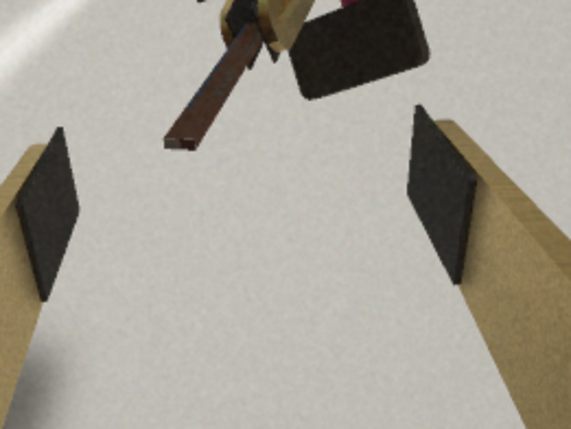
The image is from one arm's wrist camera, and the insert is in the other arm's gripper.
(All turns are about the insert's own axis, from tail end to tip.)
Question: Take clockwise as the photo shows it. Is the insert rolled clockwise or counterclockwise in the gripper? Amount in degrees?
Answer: Clockwise, 19°
